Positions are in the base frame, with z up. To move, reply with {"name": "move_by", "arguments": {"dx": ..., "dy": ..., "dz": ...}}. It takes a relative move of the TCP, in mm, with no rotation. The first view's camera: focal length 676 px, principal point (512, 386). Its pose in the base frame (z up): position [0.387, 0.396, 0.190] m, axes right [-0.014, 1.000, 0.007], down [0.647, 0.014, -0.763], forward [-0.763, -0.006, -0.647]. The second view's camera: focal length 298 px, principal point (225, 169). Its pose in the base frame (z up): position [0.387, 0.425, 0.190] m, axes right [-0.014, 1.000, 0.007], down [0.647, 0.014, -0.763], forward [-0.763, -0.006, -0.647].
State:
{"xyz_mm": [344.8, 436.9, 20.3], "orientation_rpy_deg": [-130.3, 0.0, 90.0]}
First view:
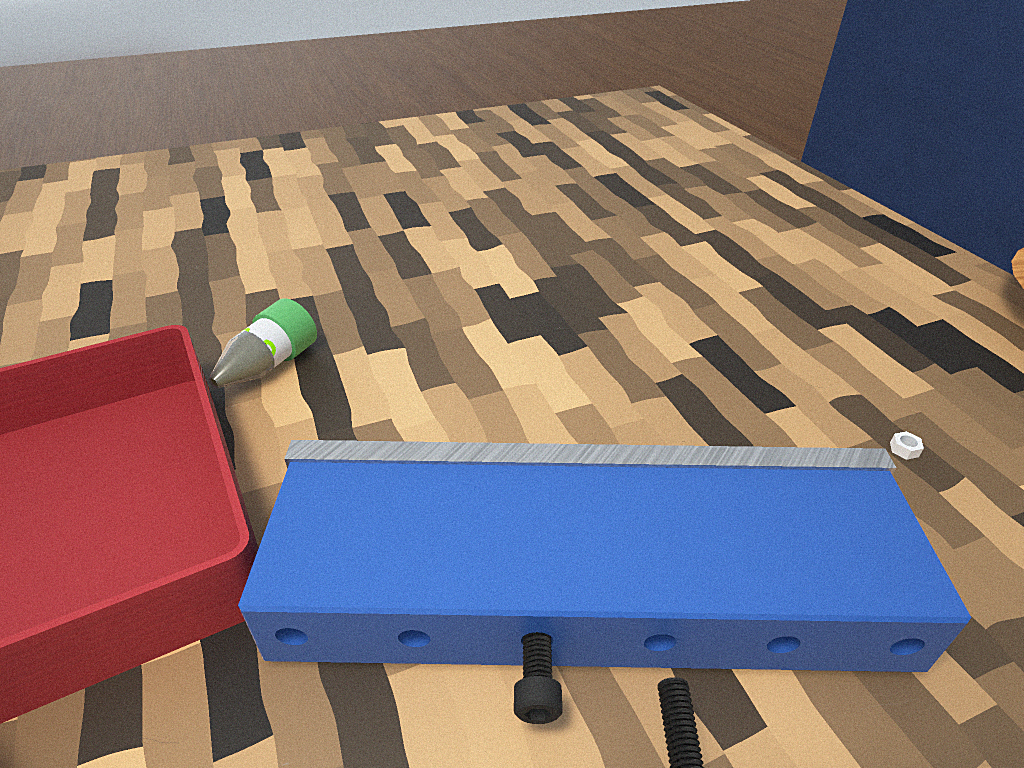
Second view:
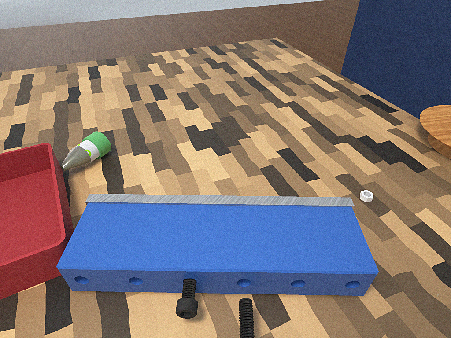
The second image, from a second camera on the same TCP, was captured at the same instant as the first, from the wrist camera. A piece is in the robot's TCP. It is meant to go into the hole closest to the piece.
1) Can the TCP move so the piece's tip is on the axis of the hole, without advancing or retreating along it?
{"name": "move_by", "arguments": {"dx": 0.0, "dy": -0.2, "dz": -5.3}}
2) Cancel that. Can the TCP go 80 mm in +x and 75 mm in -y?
{"name": "move_by", "arguments": {"dx": 80.0, "dy": -75.0, "dz": 0.0}}
